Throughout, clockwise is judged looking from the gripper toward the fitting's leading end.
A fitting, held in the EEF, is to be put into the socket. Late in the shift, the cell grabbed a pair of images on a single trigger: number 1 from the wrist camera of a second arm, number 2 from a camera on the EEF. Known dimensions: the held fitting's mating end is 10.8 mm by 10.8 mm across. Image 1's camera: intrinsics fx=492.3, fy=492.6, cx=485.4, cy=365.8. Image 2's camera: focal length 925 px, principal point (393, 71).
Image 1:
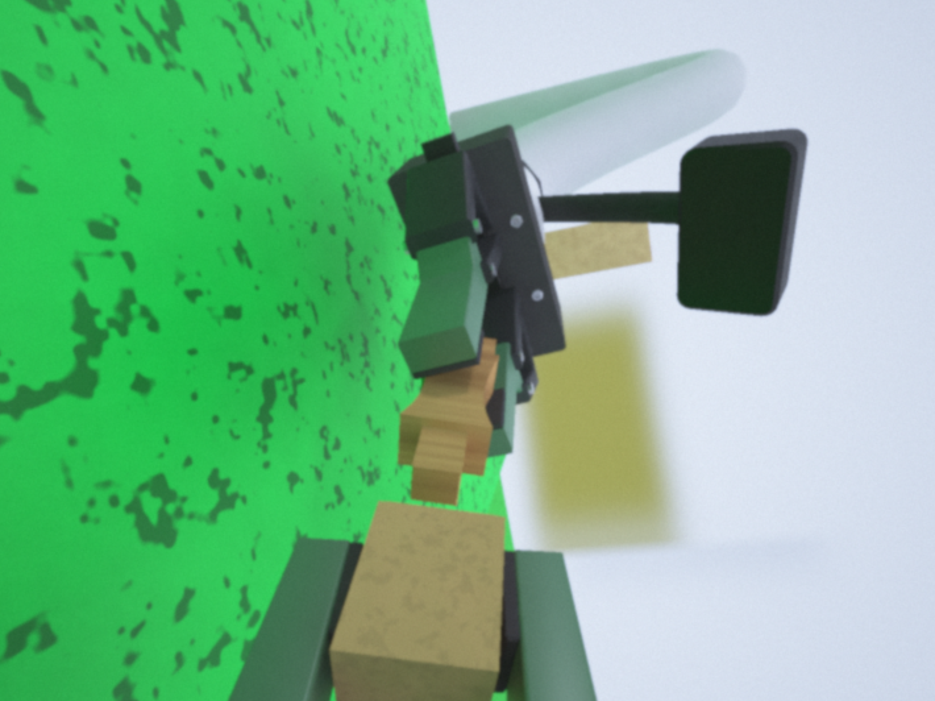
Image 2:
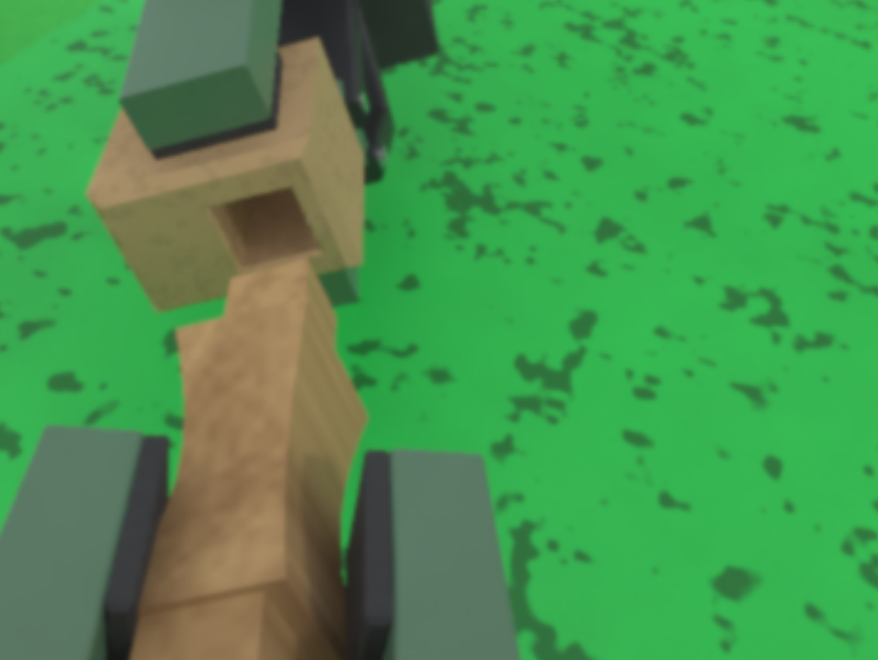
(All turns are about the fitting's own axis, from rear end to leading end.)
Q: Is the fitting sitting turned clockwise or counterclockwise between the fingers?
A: Counterclockwise
